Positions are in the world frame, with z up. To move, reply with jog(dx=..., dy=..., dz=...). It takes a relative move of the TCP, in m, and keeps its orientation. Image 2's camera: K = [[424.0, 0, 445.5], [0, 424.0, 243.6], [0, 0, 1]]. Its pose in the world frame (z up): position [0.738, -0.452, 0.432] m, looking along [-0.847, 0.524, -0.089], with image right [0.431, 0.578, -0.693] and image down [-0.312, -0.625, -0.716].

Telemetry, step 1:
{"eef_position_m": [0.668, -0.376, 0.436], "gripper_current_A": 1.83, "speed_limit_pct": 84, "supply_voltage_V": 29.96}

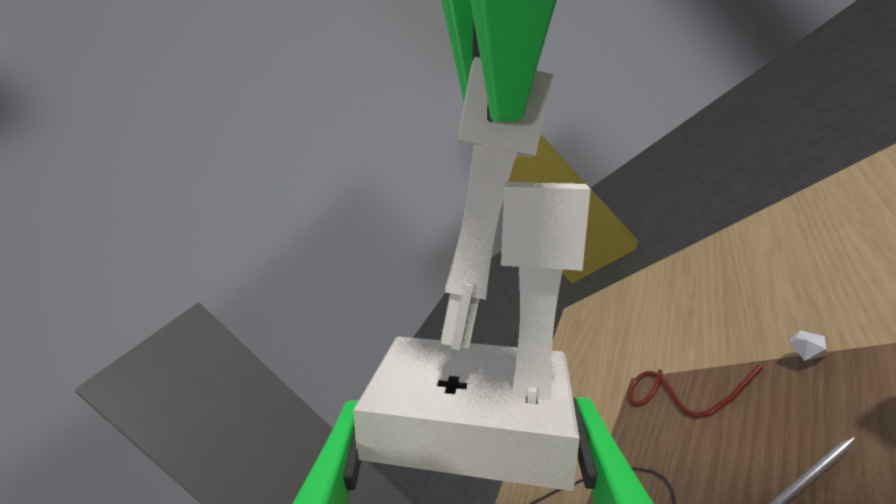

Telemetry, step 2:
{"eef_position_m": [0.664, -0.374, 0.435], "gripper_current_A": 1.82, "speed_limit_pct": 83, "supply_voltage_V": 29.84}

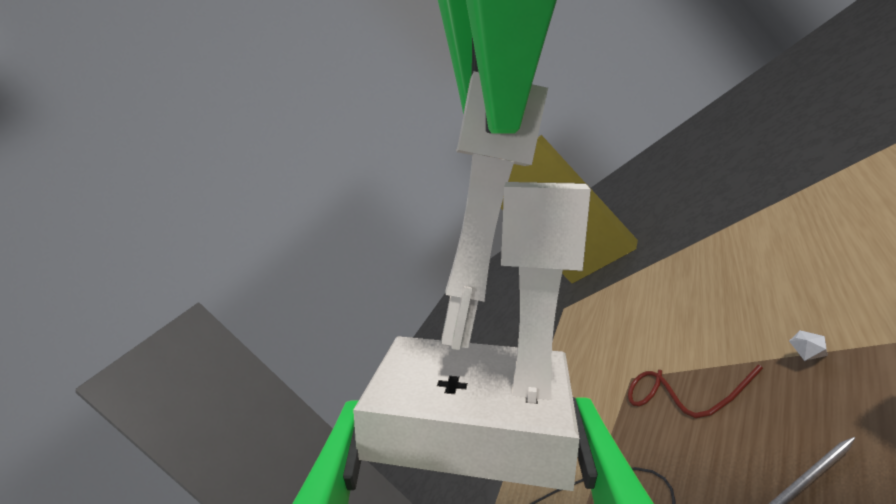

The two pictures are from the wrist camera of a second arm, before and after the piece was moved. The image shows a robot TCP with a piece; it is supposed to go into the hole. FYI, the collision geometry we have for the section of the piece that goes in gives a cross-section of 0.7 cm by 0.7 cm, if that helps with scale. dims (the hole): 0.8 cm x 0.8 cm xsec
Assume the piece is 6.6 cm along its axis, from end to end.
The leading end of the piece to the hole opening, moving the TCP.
jog(dx=-0.005, dy=-0.006, dz=-0.008)
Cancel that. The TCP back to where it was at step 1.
jog(dx=0.004, dy=-0.002, dz=0.001)
